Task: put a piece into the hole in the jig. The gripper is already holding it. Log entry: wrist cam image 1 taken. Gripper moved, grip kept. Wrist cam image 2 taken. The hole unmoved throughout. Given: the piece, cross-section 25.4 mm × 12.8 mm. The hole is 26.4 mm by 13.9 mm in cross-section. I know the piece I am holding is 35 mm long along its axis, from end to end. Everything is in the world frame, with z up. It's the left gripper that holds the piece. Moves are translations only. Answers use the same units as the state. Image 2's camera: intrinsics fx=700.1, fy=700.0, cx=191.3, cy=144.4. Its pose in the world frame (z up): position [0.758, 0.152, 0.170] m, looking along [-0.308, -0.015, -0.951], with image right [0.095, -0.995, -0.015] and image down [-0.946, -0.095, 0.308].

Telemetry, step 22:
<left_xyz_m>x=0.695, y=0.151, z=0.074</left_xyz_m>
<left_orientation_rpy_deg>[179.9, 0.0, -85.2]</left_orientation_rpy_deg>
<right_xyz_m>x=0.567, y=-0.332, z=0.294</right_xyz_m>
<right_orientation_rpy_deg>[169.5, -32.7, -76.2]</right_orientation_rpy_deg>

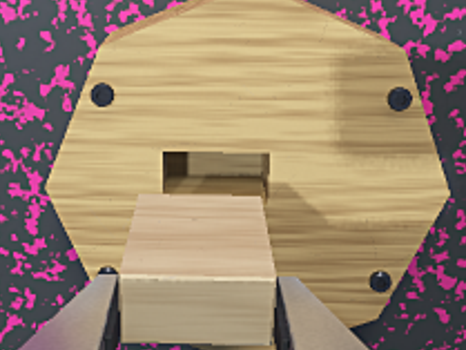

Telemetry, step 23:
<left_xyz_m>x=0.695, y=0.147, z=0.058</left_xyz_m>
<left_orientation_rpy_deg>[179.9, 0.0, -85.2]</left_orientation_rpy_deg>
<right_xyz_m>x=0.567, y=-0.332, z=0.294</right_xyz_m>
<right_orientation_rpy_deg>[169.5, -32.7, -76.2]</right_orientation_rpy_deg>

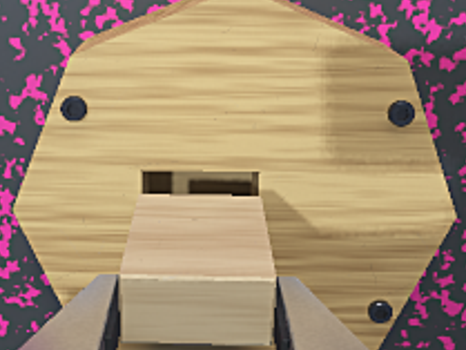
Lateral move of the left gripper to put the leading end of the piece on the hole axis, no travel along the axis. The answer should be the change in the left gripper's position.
x=0.000, y=0.000, z=0.000

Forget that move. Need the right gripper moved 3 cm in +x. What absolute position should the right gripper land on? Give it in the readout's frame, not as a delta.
x=0.597, y=-0.332, z=0.294
